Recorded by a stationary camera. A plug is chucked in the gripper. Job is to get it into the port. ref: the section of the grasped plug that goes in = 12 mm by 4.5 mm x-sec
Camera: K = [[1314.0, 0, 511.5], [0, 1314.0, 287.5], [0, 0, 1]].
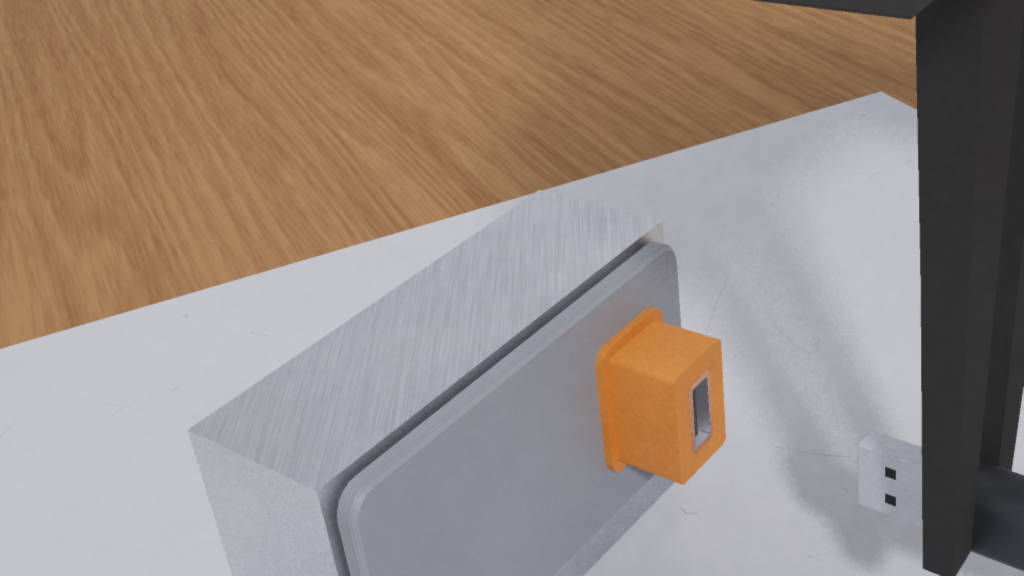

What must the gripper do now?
Swing the plug's rear end 2.3° away from the camera, pivoting on its tip. Shift the plug 1 mm towards the camera. Then push it straight in.
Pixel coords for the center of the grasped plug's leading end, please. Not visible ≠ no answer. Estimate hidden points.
(864,466)
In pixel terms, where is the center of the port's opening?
(701,412)
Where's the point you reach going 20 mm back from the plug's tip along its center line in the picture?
(986,510)
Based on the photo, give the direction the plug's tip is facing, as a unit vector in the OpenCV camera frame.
[-0.75, -0.24, 0.62]
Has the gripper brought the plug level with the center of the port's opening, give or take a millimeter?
no
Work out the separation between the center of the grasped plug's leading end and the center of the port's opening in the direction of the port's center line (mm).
30 mm
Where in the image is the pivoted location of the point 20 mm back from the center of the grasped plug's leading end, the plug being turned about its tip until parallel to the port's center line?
(988,508)
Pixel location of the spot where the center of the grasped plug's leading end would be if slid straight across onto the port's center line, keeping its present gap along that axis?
(862,466)
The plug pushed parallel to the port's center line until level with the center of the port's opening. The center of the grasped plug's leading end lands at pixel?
(703,412)
